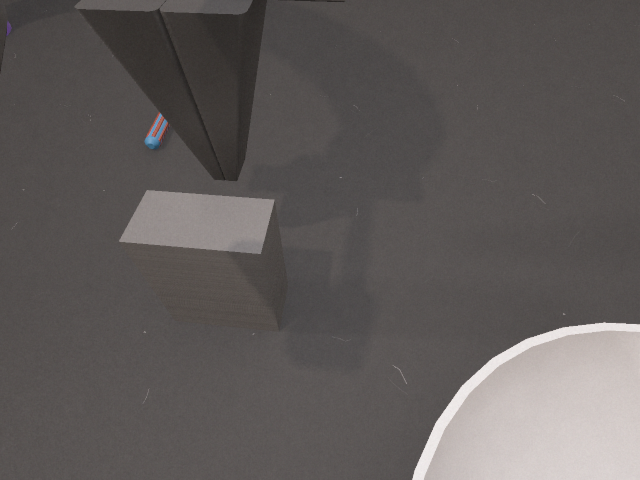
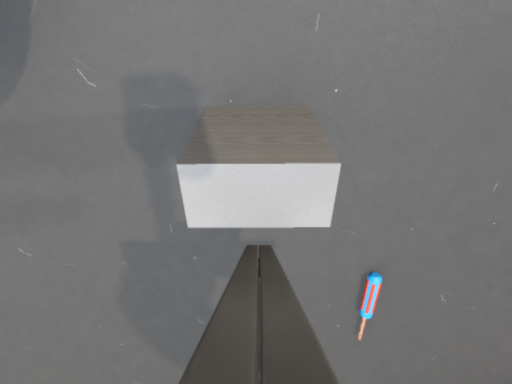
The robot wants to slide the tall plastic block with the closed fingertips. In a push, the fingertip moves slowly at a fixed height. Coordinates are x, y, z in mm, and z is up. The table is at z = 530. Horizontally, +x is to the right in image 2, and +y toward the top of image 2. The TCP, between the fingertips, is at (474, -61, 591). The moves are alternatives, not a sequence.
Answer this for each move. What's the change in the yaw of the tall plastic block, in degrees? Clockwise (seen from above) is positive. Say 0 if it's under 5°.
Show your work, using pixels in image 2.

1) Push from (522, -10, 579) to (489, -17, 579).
Center of mass: (258, 156)
Path: (374, 150) to (294, 164)
The line of the push goes through the center of mass.
That leaves almost no lever to turn it.
Answer: 0

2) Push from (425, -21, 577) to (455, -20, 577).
Center of mass: (258, 156)
Path: (150, 169) to (216, 168)
The line of the push goes through the center of mass.
That leaves almost no lever to turn it.
Answer: 0
